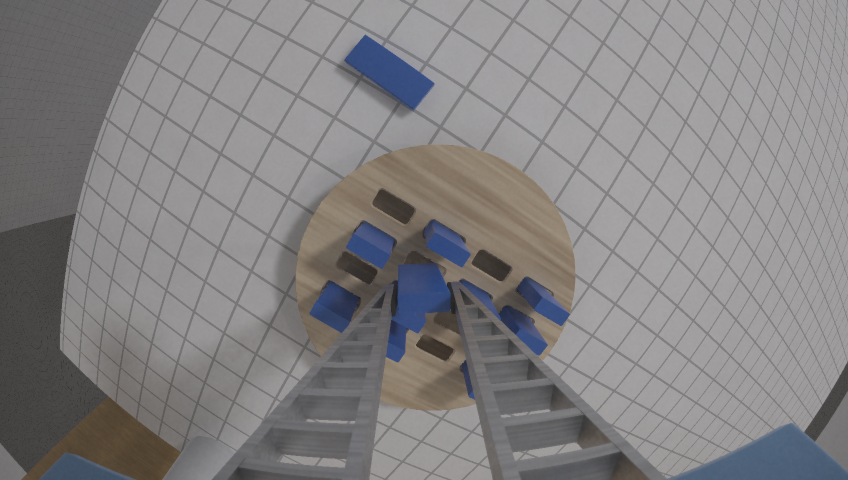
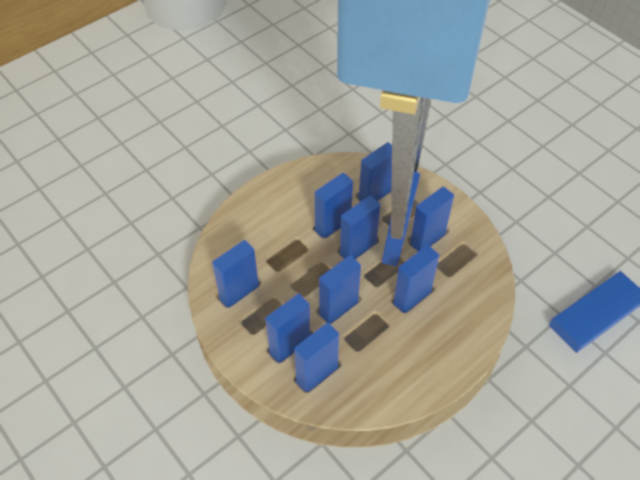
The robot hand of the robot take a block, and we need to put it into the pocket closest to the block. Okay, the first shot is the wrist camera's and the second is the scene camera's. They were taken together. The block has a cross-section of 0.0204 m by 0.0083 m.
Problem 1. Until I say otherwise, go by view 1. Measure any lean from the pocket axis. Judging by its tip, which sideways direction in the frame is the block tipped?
Left
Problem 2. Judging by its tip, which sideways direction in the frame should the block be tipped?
Right
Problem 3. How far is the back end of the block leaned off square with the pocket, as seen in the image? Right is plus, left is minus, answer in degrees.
2°
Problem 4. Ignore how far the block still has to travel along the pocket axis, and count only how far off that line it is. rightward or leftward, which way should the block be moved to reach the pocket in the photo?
rightward
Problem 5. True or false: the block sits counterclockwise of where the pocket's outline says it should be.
True.
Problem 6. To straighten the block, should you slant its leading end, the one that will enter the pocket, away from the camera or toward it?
toward
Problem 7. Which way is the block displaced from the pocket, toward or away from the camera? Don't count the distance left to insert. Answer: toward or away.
toward
